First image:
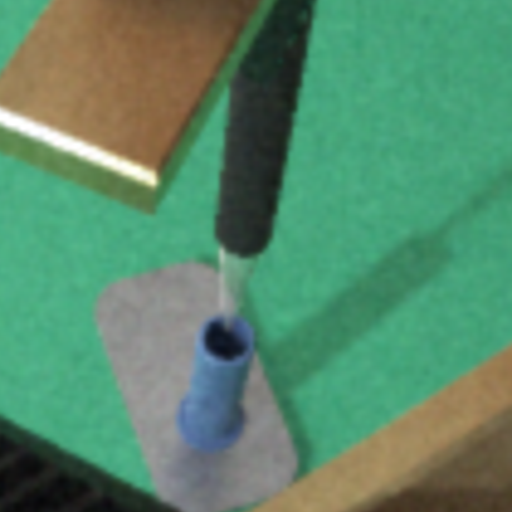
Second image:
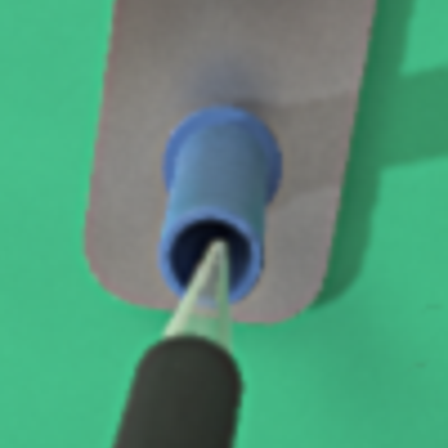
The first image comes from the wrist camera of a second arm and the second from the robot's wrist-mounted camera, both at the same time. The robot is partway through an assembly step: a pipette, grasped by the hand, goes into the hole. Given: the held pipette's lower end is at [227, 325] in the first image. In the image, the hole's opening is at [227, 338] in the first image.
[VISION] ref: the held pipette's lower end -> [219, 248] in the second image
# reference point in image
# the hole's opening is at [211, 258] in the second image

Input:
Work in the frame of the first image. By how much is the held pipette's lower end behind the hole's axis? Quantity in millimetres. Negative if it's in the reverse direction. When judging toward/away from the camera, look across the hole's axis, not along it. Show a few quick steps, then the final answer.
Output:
The first image: tip at [227, 325], hole at [227, 338]
The second image: tip at [219, 248], hole at [211, 258]
Let g be the gap along the axis, d the offset away from the first image's camera, and s the offset to the right in the first image
s ≈ -0.4 mm
In the first image it looks 2.7 mm out along the axis: 0.46 g + 0.89 d = 2.7
In the second image it looks -1.4 mm out along the axis: 0.3 g - 0.8 d + 0.51 s = -1.4
Solving: g = 1.7 mm, d = 2.1 mm
So: 2.1

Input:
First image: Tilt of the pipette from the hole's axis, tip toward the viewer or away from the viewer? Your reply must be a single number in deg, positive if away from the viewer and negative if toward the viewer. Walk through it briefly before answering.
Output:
If it were straight, the pipette would be seen about 28° from end-on
It's seen about 25° from end-on
Its tail end leans 28 - 25 = 3° toward the viewer, so its tip points away from the viewer
So: 3

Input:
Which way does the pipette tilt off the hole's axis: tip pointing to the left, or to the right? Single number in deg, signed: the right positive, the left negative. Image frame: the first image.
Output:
1
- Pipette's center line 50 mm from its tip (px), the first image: [246, 208]
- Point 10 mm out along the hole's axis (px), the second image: [207, 285]
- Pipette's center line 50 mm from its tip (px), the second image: [180, 421]
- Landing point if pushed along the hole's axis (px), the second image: [219, 243]
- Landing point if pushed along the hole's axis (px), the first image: [227, 329]

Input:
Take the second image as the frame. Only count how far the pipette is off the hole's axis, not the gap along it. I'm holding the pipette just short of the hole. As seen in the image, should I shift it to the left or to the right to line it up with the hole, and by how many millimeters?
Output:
To the left, 0.8 mm

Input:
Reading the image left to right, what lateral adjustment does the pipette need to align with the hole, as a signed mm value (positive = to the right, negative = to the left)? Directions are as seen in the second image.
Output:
-0.8 mm
